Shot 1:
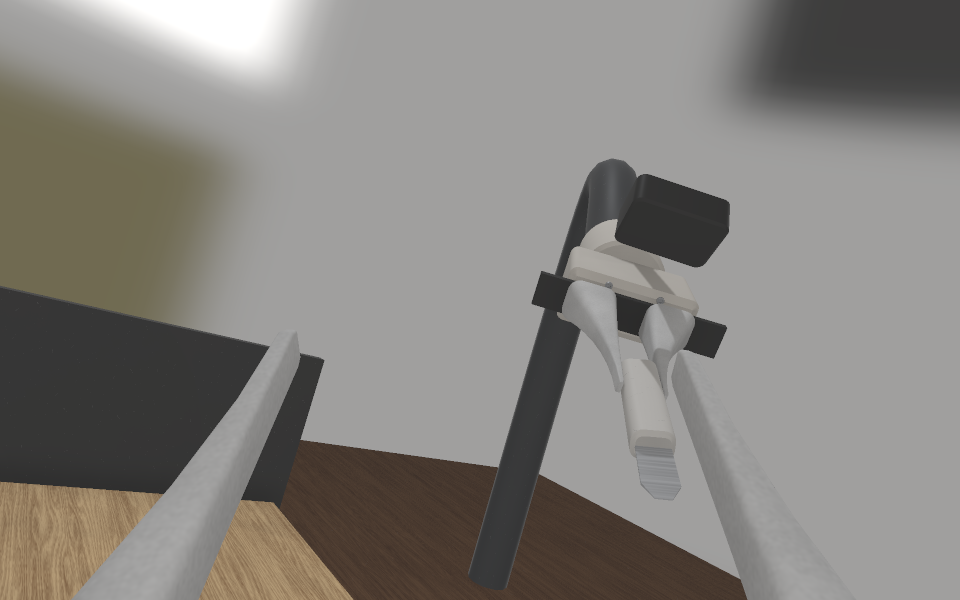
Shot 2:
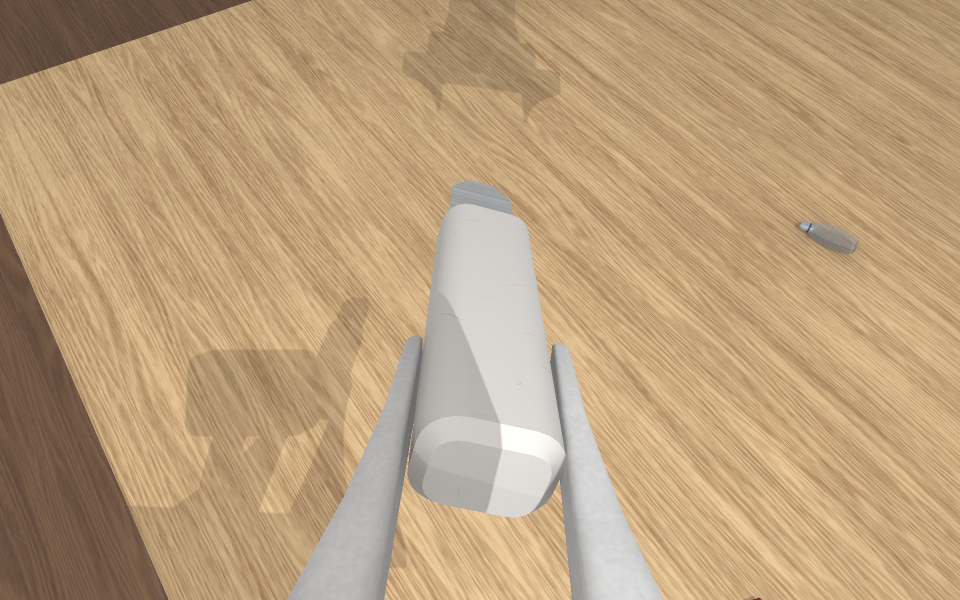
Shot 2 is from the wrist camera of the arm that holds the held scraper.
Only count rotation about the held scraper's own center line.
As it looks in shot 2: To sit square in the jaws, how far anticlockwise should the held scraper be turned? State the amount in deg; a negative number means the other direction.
13.4
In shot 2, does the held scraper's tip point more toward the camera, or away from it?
Away
